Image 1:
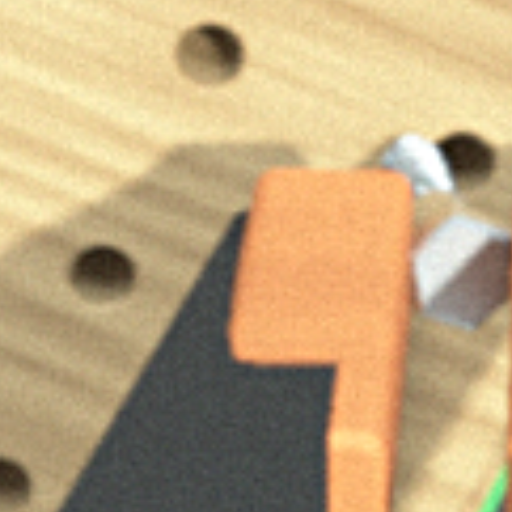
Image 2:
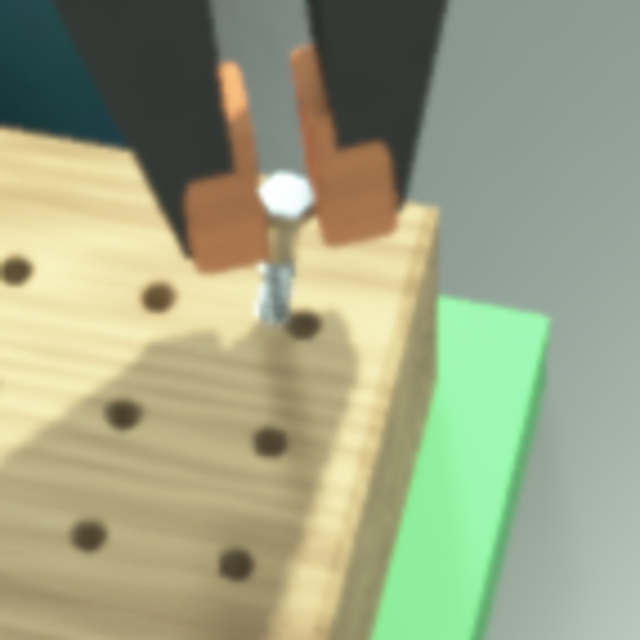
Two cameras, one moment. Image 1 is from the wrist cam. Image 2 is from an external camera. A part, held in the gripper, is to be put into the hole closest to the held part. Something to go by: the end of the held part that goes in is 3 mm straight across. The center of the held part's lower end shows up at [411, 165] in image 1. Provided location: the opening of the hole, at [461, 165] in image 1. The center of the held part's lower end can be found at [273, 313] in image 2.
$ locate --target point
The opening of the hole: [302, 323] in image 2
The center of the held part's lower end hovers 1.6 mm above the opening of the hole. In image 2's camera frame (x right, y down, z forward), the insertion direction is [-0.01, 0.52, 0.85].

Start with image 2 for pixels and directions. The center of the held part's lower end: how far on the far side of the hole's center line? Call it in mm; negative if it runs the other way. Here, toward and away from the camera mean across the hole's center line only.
0.2

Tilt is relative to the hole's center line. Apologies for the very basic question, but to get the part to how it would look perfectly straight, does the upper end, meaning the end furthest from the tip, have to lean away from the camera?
No

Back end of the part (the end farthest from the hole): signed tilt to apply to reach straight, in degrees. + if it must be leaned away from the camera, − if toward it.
-8°

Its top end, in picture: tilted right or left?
right

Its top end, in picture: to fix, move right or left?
left
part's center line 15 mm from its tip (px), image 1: [460, 265]
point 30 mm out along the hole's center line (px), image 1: [482, 469]
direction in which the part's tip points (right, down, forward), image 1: [-0.19, -0.16, 0.97]
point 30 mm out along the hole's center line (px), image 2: [294, 138]
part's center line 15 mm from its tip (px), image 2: [286, 204]
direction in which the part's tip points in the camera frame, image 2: [-0.11, 0.64, 0.76]
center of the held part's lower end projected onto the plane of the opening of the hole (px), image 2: [273, 323]
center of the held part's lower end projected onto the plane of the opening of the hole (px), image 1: [410, 153]
